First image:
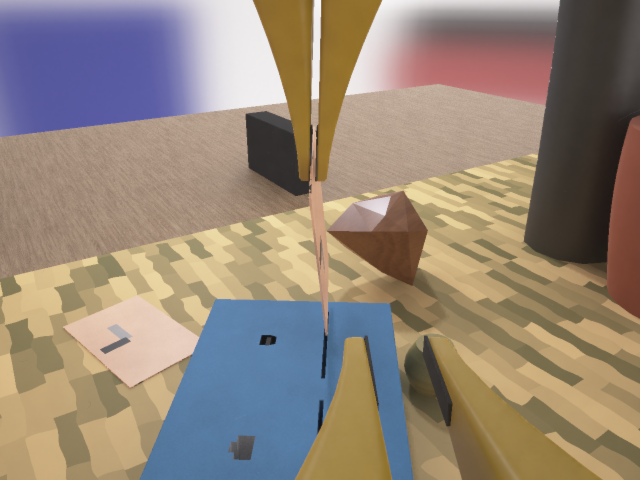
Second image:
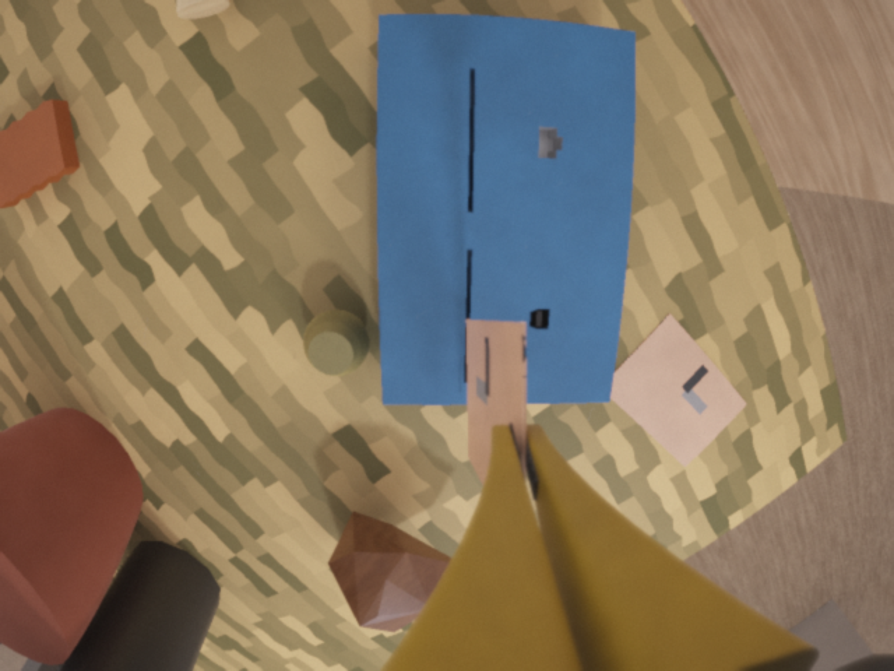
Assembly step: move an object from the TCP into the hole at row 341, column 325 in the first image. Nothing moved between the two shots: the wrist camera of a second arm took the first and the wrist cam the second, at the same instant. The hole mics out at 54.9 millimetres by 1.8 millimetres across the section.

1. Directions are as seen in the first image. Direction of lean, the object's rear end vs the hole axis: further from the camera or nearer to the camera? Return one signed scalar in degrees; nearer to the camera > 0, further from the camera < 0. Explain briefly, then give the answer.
If it were straight, the object would be seen about 59° from end-on
It's seen about 42° from end-on
Its rear end leans 59 - 42 = 17° nearer to the camera, so its leading end points further from the camera
So: 17
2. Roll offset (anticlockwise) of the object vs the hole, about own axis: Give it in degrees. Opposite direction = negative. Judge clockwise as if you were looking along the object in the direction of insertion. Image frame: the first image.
1
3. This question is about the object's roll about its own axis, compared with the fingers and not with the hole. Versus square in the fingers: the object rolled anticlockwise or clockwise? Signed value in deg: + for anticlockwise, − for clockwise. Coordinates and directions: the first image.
1
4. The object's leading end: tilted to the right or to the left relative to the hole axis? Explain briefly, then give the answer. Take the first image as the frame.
Leading end at x=327, y=295
50 mm back along its center line: x=319, y=223
If it were straight, that would be at x=327, y=207
The difference has a component of 8.3 px to the left
At about 2.08 px/mm, that's 8.3 / 2.08 = 4.0 mm
Its rear end leans asin(4.0 / 50) = 5° that way, so its leading end points to the right
So: right
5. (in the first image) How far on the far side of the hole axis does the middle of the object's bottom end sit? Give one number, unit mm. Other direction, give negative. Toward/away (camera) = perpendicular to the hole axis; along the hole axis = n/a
25.0
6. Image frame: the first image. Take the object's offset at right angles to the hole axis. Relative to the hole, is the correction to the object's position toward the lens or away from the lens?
Toward the lens
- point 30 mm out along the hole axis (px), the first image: x=325, y=289
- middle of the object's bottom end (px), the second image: x=468, y=389
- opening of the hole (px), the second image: x=468, y=318
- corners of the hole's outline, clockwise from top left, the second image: x=467, y=250, x=471, y=250, x=468, y=381, x=464, y=381
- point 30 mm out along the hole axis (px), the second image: x=474, y=344
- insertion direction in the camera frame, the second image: [-0.03, -0.32, 0.95]
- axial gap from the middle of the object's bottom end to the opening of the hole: 11.8 mm
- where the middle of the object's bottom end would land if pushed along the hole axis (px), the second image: x=466, y=377
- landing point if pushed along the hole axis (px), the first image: x=327, y=313
